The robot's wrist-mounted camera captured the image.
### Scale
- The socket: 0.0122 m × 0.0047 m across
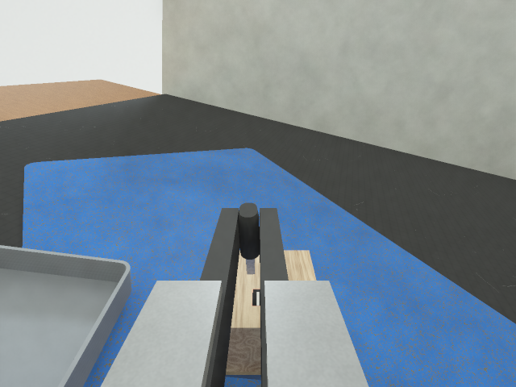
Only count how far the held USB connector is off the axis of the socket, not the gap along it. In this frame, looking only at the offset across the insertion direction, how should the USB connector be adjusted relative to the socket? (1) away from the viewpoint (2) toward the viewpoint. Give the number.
2
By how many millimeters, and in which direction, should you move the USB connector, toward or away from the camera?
4 mm toward the camera
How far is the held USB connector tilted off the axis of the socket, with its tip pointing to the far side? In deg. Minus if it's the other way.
5
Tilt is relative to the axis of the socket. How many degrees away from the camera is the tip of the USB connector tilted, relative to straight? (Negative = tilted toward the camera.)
5°
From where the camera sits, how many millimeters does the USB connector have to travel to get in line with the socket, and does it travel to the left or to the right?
3 mm, to the right
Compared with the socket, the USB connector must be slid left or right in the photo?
Right
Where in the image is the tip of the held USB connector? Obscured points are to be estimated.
(251, 266)
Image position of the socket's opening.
(256, 297)
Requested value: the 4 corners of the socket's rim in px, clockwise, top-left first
(252, 289), (260, 289), (260, 306), (252, 306)
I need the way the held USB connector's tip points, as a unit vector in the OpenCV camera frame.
[0.02, 0.84, 0.54]
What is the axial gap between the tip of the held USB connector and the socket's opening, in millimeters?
20 mm
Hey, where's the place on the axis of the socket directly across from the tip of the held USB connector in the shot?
(256, 271)
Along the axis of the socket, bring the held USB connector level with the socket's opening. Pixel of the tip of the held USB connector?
(251, 292)
